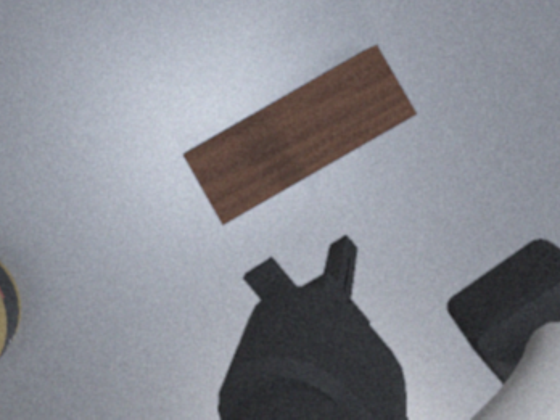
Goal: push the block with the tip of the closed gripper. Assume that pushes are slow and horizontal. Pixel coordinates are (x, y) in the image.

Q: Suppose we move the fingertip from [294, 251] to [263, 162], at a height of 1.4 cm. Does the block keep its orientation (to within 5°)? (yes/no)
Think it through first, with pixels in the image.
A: In the image, it goes mostly up.
The center of mass is at [295, 134].
The push's line passes left of the center of mass.
Pushing up, left of the center of mass, turns it clockwise.
Answer: no
